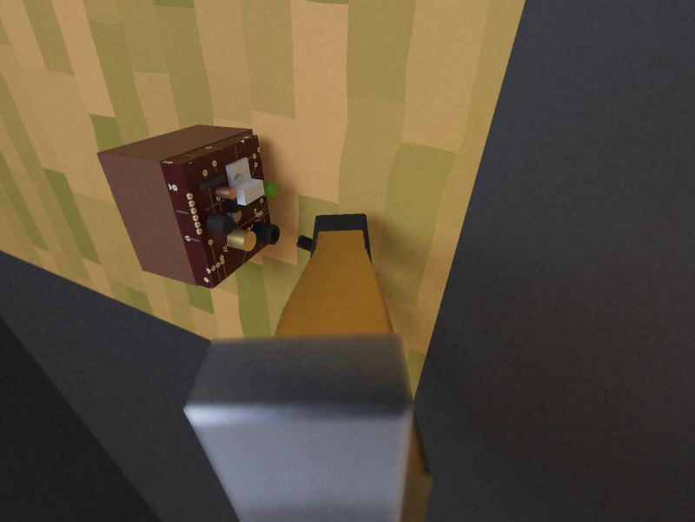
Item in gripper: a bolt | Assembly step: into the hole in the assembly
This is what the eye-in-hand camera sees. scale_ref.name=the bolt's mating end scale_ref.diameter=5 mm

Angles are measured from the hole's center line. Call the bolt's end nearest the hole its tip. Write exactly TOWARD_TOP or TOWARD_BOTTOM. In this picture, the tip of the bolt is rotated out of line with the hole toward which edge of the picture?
TOWARD_TOP
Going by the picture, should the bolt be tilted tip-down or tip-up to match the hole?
tip-down
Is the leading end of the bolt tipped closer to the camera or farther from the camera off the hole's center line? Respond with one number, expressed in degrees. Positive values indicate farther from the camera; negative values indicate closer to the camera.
-7.3
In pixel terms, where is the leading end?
(299,240)
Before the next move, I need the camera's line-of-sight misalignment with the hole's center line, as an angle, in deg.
57.7°
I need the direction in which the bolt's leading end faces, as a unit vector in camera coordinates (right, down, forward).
[-0.90, -0.36, 0.23]
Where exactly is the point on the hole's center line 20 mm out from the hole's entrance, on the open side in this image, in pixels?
(321,244)
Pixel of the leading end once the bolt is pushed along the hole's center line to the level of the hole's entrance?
(276,235)
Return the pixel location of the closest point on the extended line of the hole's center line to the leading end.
(298,239)
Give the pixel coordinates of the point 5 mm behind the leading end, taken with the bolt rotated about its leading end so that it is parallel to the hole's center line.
(311,242)
